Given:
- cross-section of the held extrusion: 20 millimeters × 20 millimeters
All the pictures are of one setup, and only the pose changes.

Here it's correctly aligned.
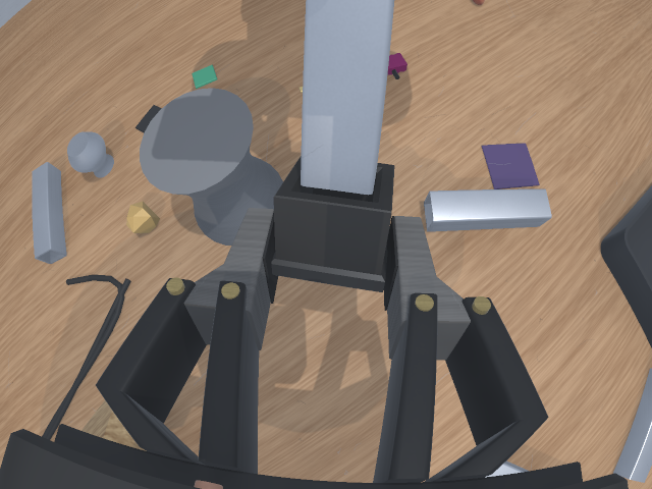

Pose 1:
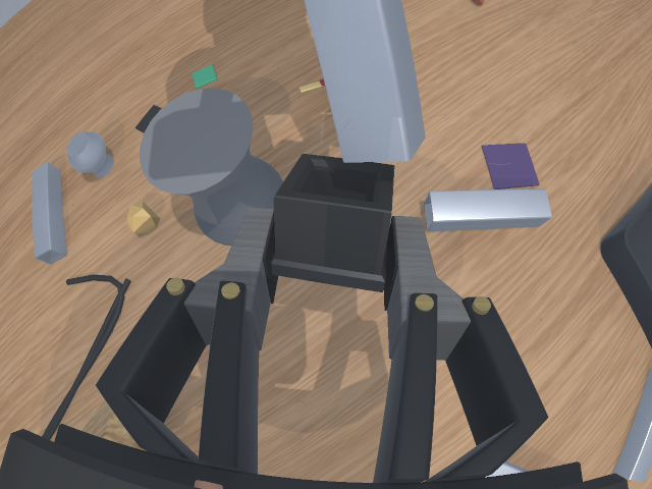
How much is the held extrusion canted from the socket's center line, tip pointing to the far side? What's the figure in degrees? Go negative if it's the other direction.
-1.5

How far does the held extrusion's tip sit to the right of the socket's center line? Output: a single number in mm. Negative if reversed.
+12

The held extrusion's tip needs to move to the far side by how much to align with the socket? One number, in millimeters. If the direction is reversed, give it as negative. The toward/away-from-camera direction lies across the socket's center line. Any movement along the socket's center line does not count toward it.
-4

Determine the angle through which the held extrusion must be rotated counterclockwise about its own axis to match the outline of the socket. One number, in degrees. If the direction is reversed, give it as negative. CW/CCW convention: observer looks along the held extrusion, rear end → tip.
+15.7

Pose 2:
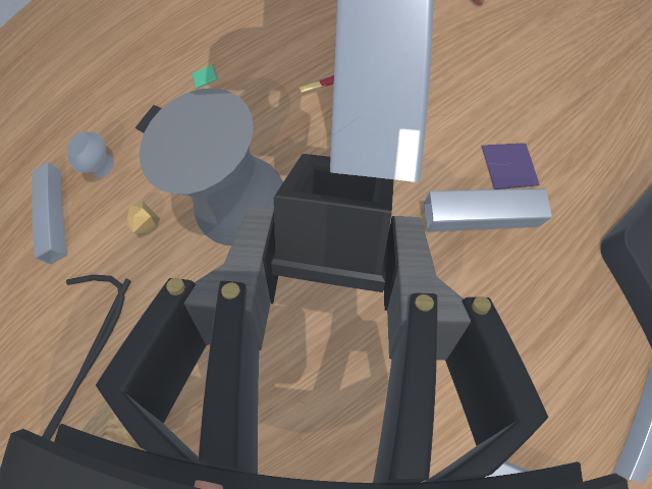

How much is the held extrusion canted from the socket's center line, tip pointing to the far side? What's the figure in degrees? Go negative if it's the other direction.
-12.1

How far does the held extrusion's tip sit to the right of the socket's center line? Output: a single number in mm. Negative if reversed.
+10

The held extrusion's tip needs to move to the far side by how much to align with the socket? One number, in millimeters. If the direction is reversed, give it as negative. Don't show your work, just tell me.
+16

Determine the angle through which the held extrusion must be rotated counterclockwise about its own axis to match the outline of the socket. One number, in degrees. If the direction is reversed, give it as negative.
+4.7

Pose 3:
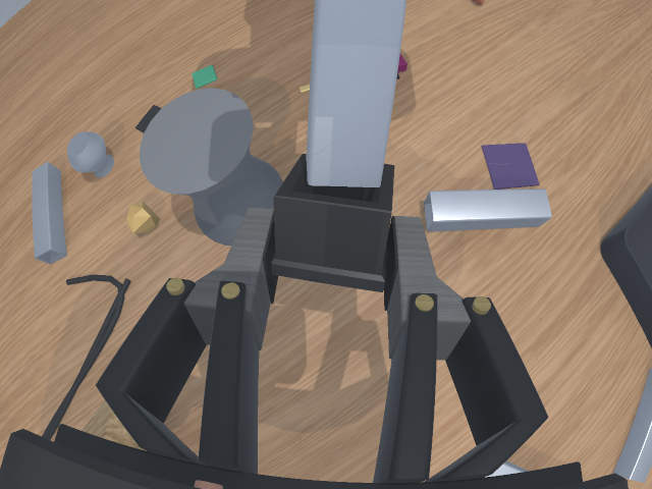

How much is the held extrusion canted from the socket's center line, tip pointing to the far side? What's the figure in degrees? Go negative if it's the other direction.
+1.8

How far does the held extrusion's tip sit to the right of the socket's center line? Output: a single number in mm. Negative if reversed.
0

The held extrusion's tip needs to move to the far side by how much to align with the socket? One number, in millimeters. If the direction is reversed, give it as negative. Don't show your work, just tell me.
0

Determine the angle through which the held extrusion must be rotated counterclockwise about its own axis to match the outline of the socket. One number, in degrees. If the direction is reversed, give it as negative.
-14.6

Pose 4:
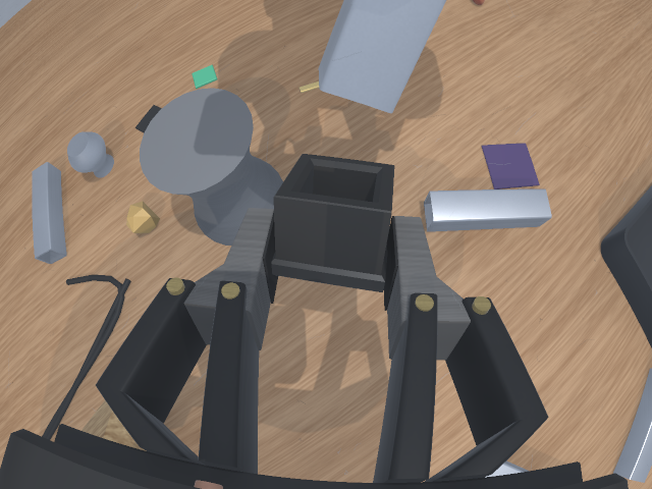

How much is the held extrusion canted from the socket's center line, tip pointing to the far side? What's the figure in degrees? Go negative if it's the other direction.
+6.9

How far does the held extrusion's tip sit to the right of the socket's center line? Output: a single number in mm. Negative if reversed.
+2

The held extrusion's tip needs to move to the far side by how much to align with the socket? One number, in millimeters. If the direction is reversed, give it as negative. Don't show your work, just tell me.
-3

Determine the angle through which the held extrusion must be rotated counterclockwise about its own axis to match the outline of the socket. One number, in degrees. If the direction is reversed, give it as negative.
-13.9

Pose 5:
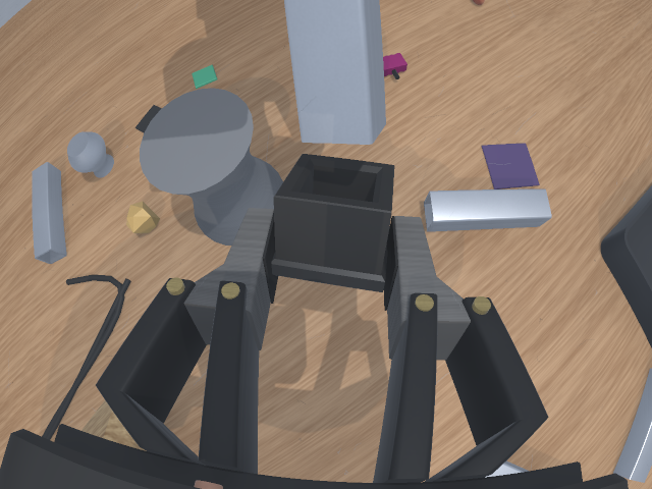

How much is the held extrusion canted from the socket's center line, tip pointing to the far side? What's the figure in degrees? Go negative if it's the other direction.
-0.7

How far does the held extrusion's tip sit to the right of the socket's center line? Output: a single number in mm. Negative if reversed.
0

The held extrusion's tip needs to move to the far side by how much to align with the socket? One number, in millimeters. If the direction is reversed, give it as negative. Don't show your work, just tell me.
-3

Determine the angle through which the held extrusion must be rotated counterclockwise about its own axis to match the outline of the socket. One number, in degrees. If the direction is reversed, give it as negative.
+8.7
